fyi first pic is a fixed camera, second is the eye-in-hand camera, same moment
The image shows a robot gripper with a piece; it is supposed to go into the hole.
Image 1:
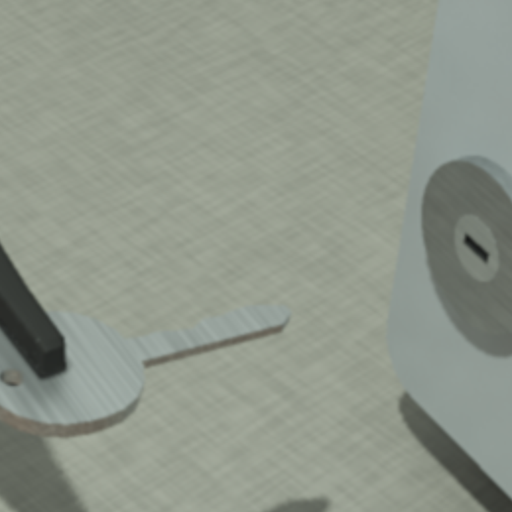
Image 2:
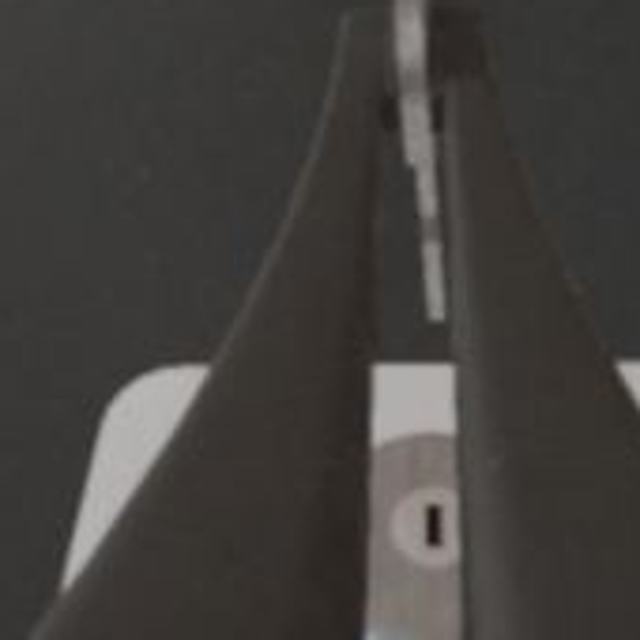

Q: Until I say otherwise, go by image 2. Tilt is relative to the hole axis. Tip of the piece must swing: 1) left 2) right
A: 1

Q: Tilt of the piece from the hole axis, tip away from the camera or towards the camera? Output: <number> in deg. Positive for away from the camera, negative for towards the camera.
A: +3

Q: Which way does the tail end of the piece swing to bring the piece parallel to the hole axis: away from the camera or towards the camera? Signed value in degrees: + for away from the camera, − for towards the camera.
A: +3

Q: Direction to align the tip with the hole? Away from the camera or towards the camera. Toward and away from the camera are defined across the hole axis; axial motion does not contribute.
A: away

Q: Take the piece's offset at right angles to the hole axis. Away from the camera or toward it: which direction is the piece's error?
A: Toward the camera.
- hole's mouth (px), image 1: (476, 248)
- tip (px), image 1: (287, 312)
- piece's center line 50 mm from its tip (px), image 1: (16, 383)
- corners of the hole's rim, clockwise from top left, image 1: (465, 232), (489, 253), (487, 264), (463, 243)
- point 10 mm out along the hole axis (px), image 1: (430, 265)
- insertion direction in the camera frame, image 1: [0.83, -0.32, 0.45]
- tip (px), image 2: (437, 314)
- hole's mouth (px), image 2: (434, 525)
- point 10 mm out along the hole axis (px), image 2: (435, 473)
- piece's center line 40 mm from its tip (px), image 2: (416, 65)
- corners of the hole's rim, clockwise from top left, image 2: (425, 504), (441, 504), (443, 548), (426, 548)
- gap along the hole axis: 39.2 mm
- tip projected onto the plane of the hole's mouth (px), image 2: (433, 531)
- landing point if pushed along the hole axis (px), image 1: (473, 245)
